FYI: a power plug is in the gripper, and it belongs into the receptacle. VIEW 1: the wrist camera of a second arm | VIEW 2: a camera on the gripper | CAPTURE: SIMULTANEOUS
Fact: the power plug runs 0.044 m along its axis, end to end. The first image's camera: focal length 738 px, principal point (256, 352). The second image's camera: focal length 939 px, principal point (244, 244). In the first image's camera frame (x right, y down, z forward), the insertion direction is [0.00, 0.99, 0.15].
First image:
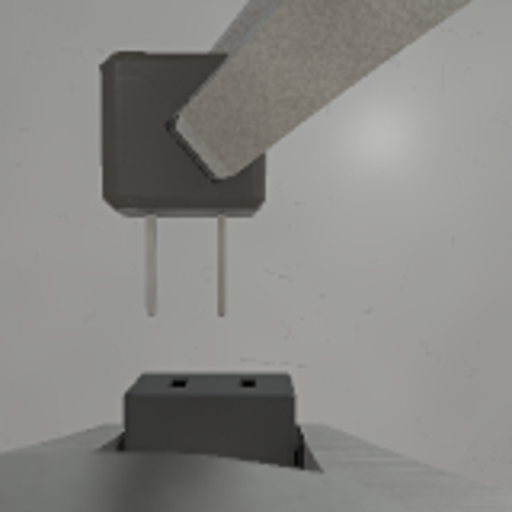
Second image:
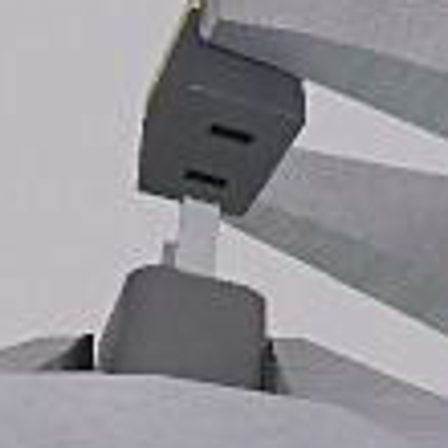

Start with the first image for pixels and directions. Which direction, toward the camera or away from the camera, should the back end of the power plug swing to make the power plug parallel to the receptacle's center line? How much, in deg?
Toward, 3 degrees

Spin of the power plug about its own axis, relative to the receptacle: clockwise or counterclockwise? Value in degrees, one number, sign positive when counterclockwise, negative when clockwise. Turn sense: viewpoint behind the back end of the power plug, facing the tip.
+3

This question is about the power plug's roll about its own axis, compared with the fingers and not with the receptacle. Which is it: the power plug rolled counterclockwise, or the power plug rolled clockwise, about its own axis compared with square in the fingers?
Clockwise

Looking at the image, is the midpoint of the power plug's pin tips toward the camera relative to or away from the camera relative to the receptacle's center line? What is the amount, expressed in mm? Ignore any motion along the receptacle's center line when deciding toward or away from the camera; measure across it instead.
Away, 3.2 mm

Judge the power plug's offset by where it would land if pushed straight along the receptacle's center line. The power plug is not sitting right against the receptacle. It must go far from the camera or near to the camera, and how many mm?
Near to the camera, by 3.2 mm.
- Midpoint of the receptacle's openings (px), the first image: (212, 382)
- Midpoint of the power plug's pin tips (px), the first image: (186, 315)
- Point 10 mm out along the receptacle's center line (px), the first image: (212, 328)
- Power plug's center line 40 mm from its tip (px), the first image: (185, 91)
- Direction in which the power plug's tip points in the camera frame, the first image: [0.00, 1.00, 0.10]
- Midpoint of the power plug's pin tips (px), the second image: (190, 224)
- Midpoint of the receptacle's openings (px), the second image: (217, 158)
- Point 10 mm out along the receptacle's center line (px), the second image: (216, 202)
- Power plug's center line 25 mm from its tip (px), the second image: (176, 351)
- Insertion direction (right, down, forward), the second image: [0.01, -0.81, 0.59]
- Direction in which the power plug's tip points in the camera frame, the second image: [0.05, -0.79, 0.60]
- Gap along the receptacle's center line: 12.0 mm
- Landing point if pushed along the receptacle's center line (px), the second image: (193, 171)
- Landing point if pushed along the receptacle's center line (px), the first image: (187, 379)

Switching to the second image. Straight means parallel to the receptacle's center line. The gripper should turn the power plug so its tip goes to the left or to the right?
So the tip goes to the left.

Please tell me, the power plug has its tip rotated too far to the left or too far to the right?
Too far to the right.
